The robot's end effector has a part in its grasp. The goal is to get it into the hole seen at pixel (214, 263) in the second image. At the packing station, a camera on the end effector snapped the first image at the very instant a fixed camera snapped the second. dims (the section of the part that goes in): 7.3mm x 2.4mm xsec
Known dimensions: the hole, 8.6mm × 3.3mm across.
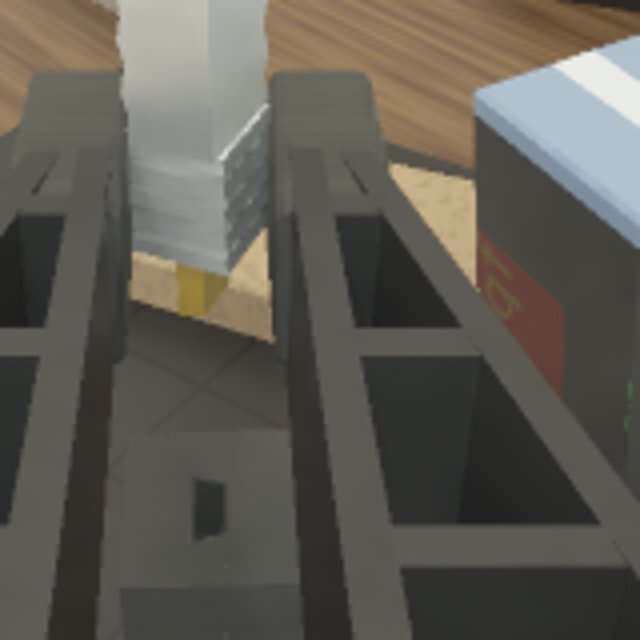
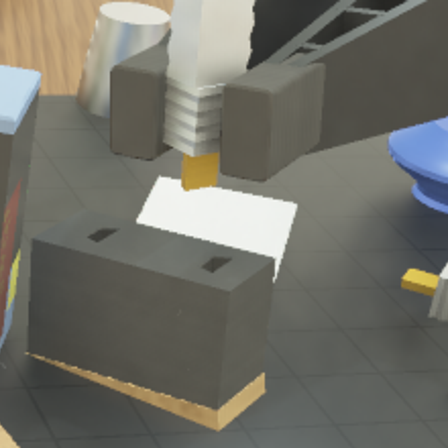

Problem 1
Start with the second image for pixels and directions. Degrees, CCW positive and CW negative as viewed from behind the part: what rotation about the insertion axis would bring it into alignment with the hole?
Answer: 26°
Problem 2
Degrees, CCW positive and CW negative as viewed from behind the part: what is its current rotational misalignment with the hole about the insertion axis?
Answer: -26°
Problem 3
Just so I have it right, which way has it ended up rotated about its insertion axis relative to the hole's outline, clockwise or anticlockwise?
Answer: Clockwise
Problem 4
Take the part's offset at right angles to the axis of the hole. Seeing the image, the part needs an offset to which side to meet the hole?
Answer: The right
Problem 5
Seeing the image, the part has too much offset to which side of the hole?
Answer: The left
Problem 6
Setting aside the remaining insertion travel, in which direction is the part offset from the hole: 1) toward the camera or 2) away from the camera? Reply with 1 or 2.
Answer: 1
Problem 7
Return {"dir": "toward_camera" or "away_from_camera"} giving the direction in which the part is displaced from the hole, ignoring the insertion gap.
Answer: {"dir": "toward_camera"}
